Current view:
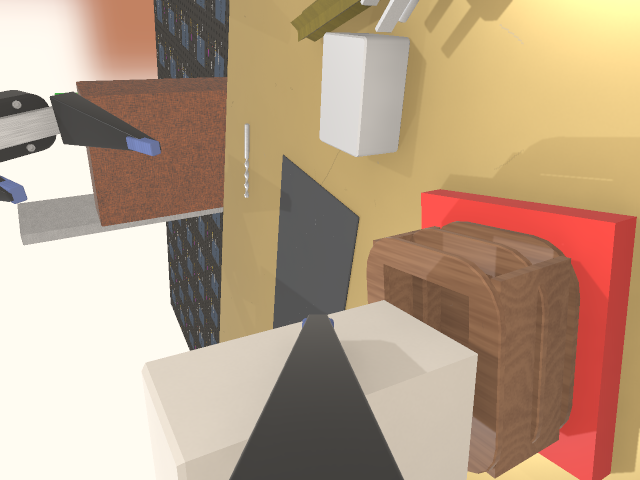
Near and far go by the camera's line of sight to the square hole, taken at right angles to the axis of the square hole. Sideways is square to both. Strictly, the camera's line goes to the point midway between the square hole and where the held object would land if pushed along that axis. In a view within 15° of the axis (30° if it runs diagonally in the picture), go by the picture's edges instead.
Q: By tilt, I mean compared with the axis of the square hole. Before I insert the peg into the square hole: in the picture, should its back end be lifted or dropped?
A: Dropped

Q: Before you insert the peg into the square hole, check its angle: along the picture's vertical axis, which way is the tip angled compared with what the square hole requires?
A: Down

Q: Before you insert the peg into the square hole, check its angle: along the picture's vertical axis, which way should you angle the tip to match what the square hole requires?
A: Up

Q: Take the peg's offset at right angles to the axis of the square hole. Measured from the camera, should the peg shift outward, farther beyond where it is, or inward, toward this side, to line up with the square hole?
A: Outward

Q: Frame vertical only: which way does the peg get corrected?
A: Toward the top

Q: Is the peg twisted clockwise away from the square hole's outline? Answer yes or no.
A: Yes
